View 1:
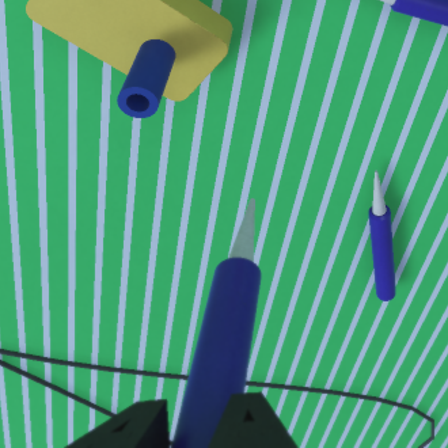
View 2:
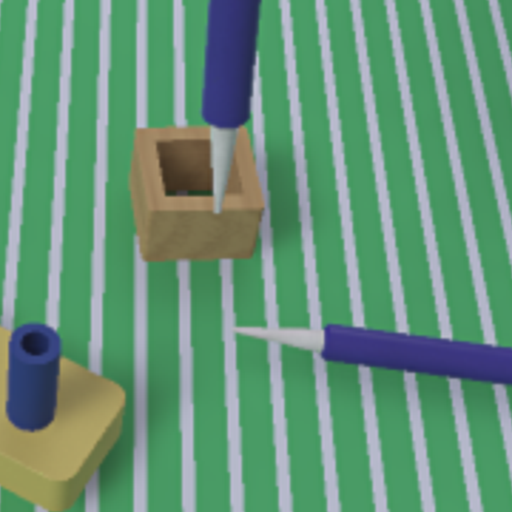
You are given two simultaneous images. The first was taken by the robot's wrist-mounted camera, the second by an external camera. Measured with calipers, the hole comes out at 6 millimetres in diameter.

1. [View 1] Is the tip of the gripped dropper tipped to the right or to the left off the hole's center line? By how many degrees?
Right, 4°
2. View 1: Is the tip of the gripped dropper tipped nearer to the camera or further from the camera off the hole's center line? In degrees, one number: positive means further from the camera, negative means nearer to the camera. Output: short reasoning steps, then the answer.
If it were straight, the gripped dropper would be seen about 47° from end-on
It's seen about 39° from end-on
Its rear end leans 47 - 39 = 8° nearer to the camera, so its tip points further from the camera
Answer: 8
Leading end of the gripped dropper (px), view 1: (252, 200)
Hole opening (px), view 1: (137, 103)
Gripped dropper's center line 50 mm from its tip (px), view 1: (207, 427)
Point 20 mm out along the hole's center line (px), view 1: (116, 156)
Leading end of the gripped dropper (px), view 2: (217, 212)
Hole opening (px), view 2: (35, 343)
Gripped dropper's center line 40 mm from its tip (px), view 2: (233, 23)
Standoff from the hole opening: 34.1 mm
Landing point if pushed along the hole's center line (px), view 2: (195, 327)
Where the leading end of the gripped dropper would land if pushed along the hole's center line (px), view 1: (263, 102)
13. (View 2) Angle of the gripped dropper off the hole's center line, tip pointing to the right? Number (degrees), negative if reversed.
4
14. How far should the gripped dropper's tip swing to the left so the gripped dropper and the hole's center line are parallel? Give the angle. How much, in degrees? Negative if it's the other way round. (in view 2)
4
